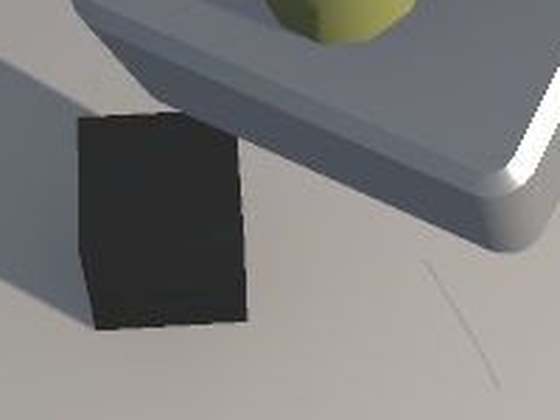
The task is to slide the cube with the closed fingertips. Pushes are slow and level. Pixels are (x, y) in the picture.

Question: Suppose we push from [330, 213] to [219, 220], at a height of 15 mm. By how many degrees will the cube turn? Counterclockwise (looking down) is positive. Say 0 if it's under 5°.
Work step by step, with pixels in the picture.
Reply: In the picture, it goes mostly left.
The center of mass is at [164, 221].
The push's line passes through the center of mass.
Pushing left, through the center of mass, slides it with almost no turn.
Answer: 0
